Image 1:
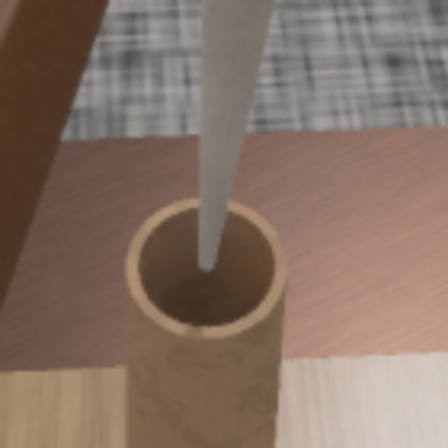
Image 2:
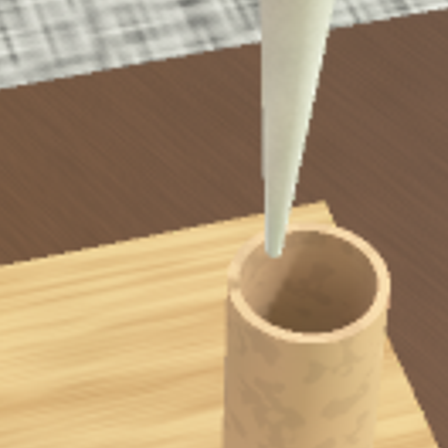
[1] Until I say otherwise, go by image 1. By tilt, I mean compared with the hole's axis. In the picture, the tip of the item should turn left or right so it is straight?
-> right
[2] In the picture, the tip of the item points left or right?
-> left
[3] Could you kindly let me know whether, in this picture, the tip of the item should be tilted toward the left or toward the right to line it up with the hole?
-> The tip should be tilted toward the right.
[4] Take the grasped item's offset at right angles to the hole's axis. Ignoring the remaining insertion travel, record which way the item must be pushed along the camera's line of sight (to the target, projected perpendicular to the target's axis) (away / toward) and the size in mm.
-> Away, 4.4 mm
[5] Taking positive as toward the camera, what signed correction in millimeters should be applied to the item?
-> -4.4 mm
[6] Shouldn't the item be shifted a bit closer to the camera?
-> No
